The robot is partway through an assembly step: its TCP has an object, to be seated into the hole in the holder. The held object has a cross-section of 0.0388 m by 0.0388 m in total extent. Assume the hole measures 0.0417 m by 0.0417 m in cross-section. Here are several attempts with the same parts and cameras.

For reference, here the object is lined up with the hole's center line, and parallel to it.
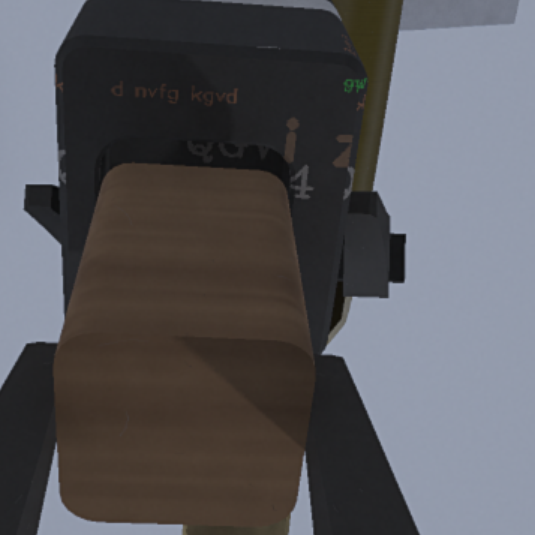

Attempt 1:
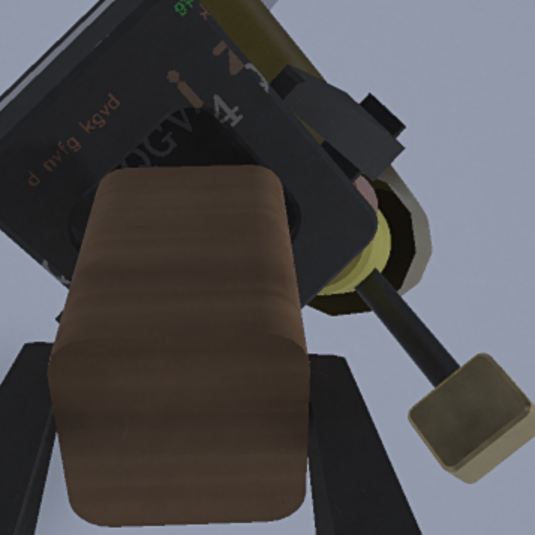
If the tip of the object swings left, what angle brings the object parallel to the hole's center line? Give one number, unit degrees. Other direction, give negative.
15

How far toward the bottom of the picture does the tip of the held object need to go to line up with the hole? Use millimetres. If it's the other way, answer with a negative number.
-2

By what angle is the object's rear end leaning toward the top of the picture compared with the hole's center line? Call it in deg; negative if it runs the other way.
-12

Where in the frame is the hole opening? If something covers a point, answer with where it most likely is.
[189, 223]

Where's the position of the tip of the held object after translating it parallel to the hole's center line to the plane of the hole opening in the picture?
[182, 234]

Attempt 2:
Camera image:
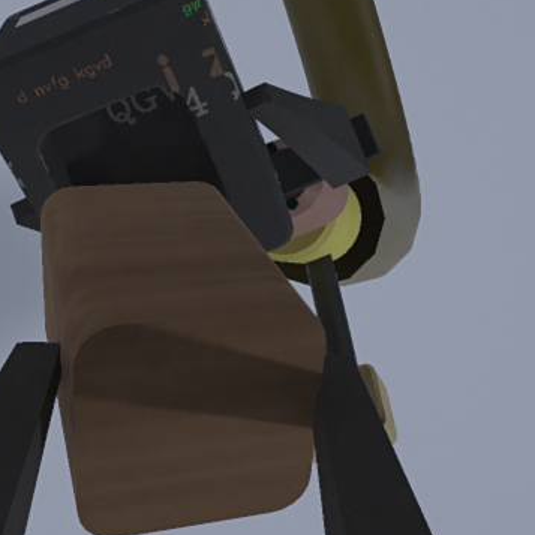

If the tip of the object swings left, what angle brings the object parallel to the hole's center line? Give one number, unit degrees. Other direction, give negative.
-11

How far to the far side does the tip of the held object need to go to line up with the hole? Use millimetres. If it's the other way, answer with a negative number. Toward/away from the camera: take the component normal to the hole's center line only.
1

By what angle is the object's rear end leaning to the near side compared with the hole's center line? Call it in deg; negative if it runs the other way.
5

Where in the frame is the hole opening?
[135, 177]

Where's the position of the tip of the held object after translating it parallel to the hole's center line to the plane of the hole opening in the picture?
[136, 173]

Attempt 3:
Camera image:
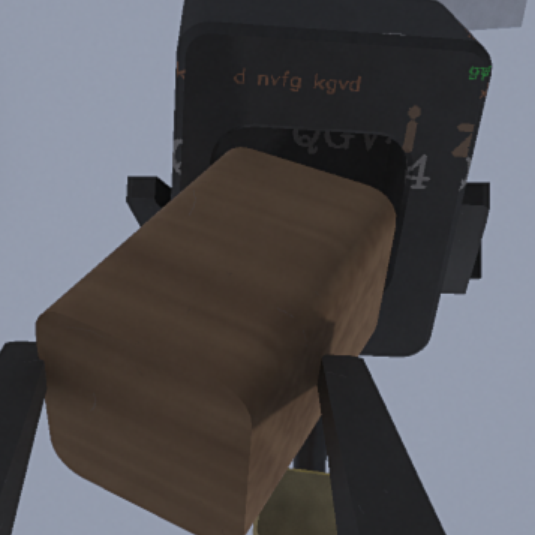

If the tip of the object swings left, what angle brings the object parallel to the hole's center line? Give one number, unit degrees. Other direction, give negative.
30

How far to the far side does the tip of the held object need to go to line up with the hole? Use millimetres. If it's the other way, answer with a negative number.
1

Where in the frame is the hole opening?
[305, 220]

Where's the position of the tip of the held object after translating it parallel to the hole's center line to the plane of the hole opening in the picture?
[294, 220]
